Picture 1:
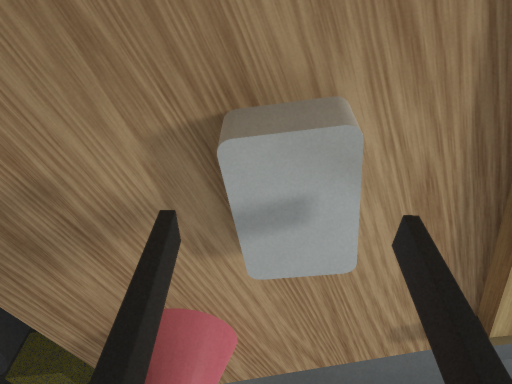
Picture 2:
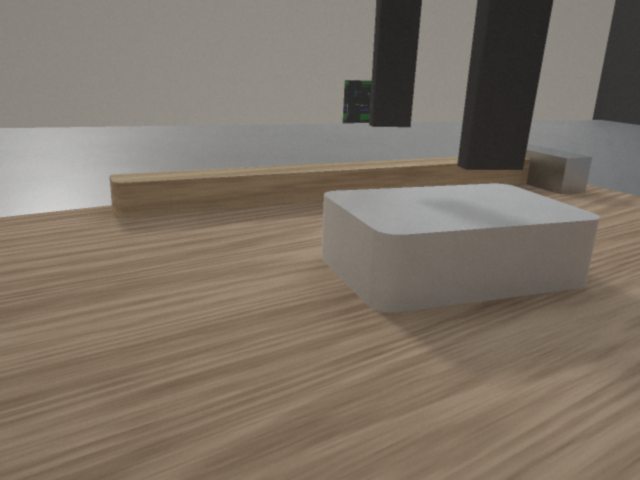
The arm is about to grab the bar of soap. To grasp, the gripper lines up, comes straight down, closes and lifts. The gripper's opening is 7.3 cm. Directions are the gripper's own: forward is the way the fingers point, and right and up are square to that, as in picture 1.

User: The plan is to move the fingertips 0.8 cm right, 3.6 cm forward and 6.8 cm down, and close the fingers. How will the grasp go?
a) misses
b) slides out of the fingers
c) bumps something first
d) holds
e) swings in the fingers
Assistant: a

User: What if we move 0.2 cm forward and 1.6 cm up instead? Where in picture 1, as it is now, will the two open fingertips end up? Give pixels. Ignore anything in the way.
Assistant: (173, 184) and (408, 189)
